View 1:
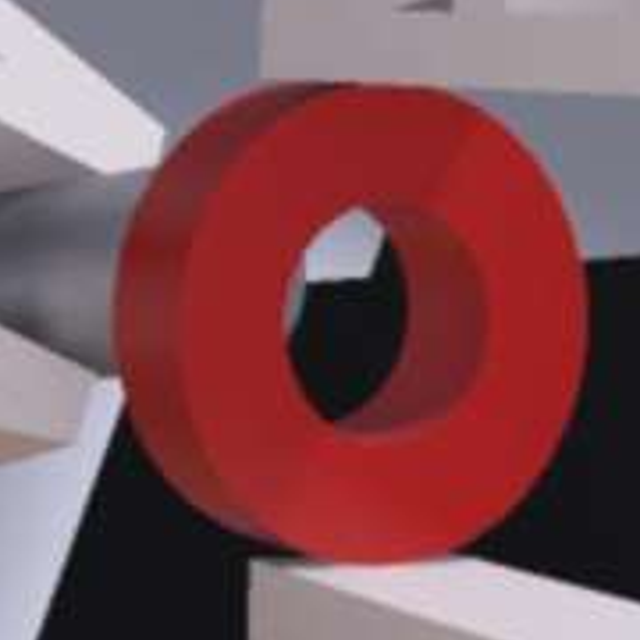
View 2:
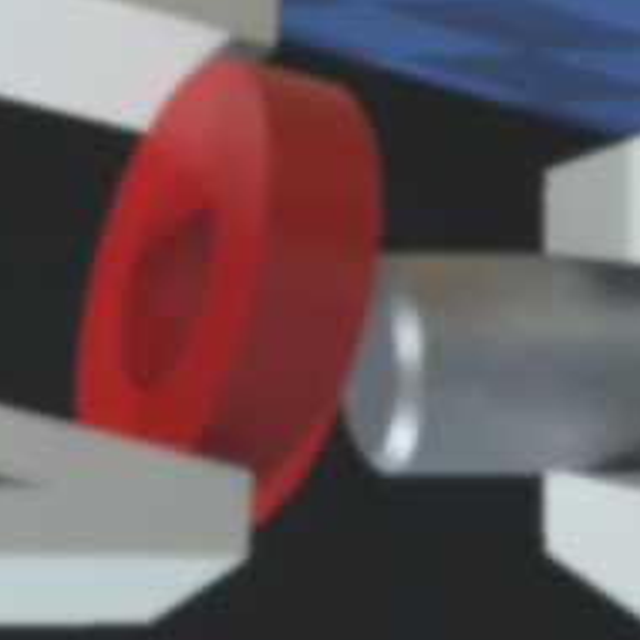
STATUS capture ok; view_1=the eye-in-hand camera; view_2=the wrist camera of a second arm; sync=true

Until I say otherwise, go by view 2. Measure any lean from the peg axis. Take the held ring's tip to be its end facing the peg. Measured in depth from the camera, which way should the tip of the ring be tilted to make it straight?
Toward the camera

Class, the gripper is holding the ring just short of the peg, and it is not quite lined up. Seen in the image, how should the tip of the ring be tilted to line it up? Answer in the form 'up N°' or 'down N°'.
up 13.9°

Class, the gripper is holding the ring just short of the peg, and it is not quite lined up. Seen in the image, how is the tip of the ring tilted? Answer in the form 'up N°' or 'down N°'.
down 13.9°

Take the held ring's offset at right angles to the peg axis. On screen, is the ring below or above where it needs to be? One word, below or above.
above

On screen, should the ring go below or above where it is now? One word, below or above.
below

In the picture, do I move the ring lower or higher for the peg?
Move it lower in the picture.

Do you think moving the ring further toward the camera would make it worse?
No
